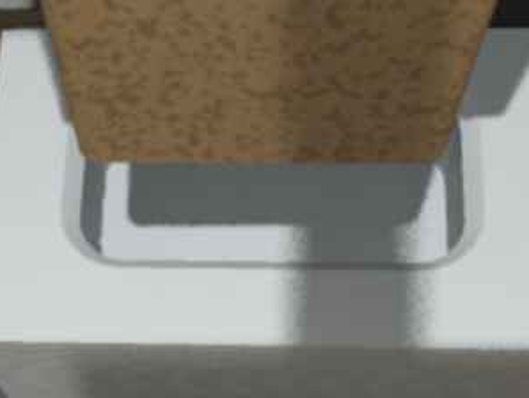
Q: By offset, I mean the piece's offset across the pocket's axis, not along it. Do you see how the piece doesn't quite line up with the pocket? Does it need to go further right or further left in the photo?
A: It needs to go further right.
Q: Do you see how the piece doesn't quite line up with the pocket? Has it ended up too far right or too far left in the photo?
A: It's ended up too far left.
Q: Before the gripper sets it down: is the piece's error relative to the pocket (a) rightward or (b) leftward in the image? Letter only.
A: b
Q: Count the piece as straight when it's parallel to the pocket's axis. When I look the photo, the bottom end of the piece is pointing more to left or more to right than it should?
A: left
